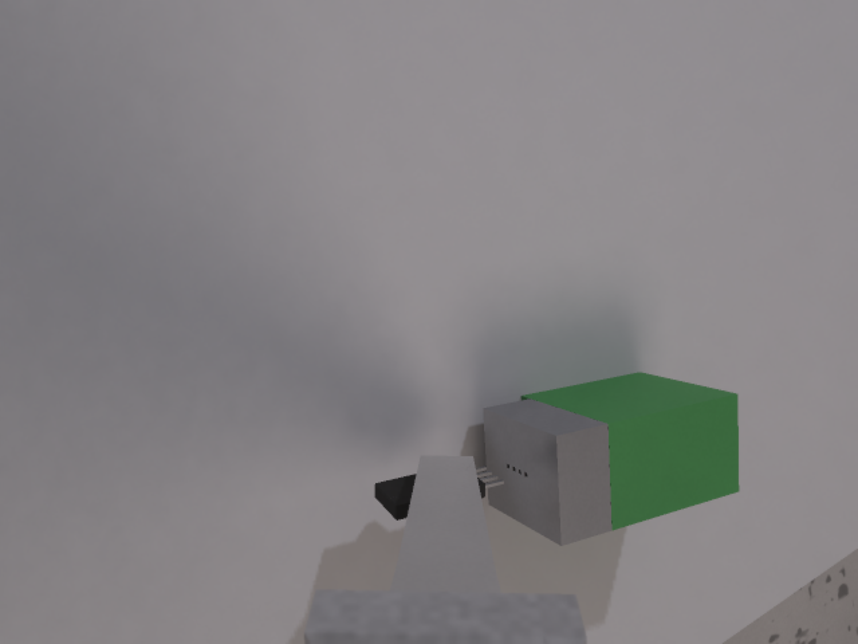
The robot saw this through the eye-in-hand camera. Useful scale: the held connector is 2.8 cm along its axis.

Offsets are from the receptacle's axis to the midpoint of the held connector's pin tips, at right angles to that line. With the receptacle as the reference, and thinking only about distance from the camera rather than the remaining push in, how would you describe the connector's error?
Closer to the camera than the target

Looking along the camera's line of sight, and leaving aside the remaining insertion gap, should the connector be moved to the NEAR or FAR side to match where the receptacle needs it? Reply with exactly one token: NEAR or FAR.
FAR

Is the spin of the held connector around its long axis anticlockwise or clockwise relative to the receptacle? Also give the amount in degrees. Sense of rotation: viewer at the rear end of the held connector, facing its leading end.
clockwise, 9°

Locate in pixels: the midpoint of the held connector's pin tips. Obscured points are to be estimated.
(494, 474)

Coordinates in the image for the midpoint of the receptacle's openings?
(516, 470)

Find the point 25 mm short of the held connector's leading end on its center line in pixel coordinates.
(396, 498)

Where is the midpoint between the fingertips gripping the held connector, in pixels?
(446, 477)

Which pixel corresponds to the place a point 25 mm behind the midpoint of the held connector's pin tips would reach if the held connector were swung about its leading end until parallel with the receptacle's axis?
(396, 498)

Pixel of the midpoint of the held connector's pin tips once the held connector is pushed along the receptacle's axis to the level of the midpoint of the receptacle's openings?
(520, 468)

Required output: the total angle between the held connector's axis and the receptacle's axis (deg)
0°
